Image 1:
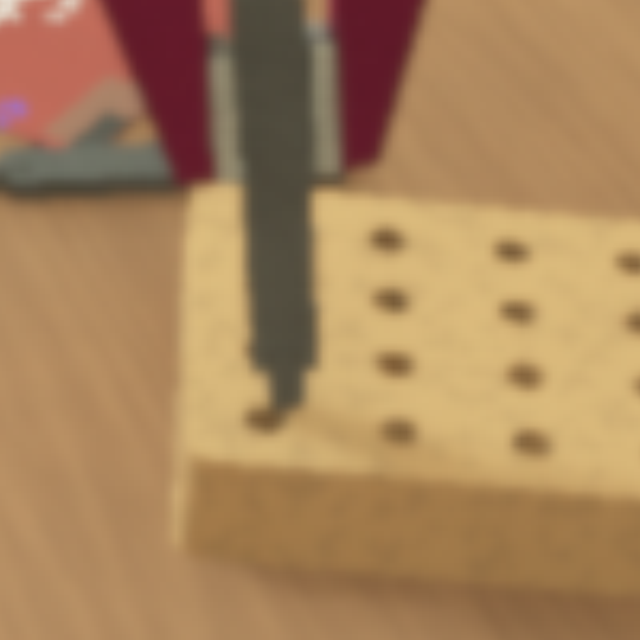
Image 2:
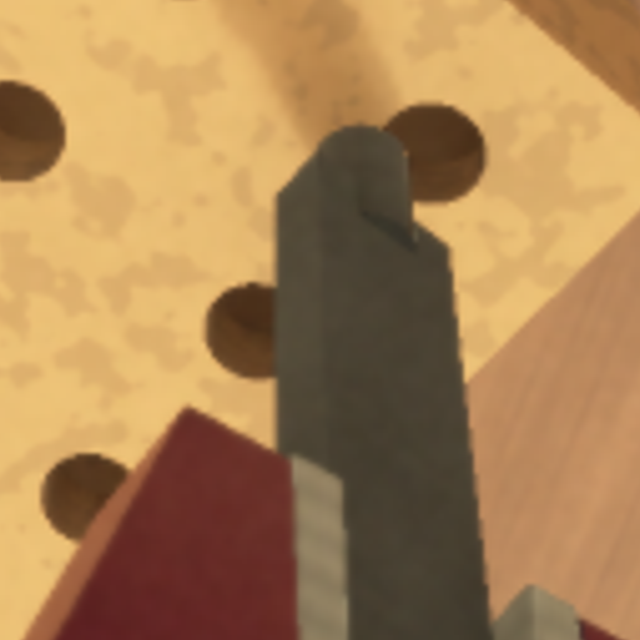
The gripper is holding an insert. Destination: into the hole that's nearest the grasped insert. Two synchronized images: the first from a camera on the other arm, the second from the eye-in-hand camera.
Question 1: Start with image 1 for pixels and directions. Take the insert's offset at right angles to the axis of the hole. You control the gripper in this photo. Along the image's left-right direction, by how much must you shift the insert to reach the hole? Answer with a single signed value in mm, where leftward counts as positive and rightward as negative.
+2.1 mm
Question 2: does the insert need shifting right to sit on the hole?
no
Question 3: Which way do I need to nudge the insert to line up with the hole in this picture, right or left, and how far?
Left, 2.1 mm
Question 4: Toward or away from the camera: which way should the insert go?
Toward the camera
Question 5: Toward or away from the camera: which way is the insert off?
Away from the camera
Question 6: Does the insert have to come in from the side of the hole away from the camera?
Yes
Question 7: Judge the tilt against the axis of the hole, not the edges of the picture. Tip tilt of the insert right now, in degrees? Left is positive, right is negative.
-10°
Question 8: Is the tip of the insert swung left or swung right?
It's swung right.
